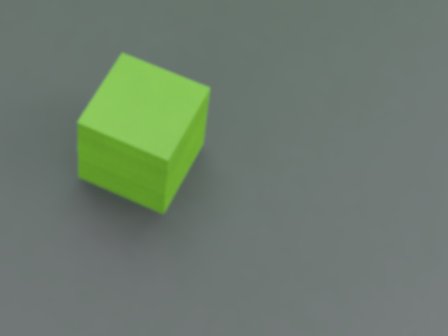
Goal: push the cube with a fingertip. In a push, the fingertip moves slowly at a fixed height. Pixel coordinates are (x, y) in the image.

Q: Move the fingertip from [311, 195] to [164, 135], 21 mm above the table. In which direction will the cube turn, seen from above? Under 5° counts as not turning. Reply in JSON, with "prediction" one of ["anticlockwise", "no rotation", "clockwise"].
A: {"prediction": "no rotation"}

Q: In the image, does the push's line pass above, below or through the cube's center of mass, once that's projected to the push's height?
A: Through it

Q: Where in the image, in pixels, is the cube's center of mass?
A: [142, 133]

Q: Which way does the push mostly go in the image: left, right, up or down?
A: left
